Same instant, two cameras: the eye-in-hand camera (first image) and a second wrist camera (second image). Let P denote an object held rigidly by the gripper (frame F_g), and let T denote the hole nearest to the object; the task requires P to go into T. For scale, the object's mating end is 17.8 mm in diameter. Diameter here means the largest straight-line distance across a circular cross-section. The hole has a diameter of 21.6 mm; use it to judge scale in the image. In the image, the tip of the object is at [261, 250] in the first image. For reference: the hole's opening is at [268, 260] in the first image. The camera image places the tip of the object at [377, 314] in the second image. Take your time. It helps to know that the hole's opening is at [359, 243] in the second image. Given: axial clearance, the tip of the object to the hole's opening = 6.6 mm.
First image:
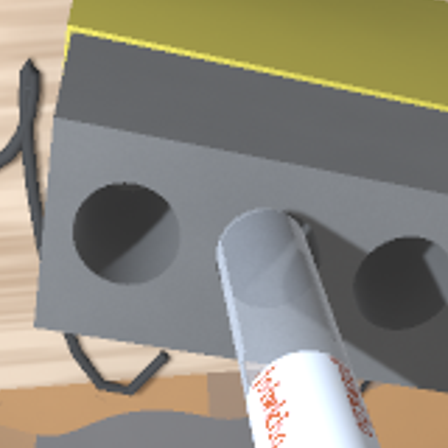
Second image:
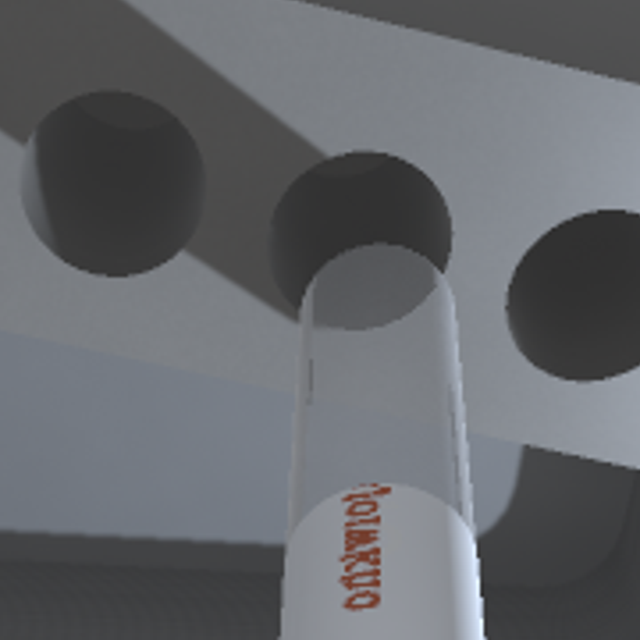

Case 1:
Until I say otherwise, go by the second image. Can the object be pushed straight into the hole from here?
No. Swing the object's tail end 2.8° to the right, pivoting on its leading end. Move the object 5.9 mm toward the viewer. Then guide it straight in.

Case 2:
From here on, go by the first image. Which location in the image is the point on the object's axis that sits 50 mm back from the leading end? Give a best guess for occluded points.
[300, 390]

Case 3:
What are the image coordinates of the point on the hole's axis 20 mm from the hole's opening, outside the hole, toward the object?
[277, 308]

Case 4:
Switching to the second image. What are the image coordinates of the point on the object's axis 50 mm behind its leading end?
[380, 550]

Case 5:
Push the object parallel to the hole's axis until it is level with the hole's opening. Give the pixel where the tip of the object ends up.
[374, 289]

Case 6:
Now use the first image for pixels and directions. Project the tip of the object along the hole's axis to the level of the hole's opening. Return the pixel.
[258, 235]

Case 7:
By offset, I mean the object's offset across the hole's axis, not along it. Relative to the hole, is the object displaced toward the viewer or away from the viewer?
Toward the viewer

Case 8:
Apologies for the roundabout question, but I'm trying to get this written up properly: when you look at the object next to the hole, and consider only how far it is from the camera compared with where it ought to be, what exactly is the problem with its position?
It's too close to the camera
